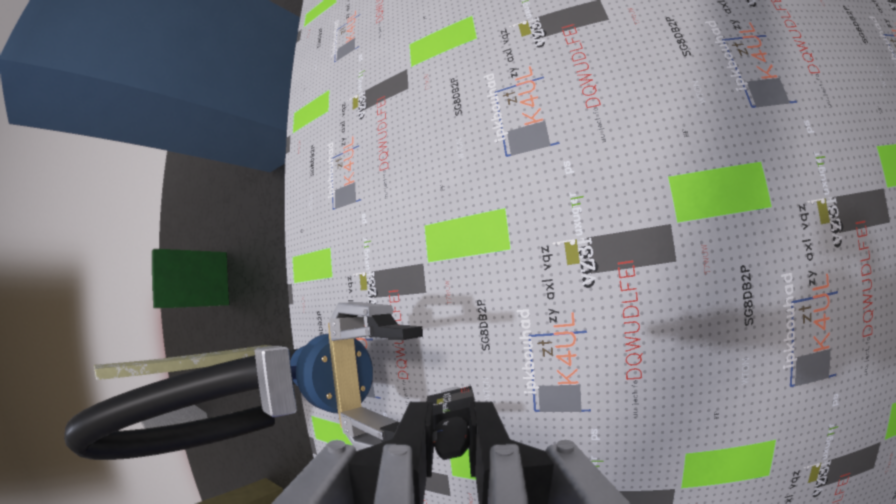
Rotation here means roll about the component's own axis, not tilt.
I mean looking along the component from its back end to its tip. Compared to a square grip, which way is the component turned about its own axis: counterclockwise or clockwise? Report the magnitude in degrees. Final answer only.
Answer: 15 deg counterclockwise
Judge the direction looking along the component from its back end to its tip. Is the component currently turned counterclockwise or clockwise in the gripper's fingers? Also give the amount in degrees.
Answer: 15 deg counterclockwise
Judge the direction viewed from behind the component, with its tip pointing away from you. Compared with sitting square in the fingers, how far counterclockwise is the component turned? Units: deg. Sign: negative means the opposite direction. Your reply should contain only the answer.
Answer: 15
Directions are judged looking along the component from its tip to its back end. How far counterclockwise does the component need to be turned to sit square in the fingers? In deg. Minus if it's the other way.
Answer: 15
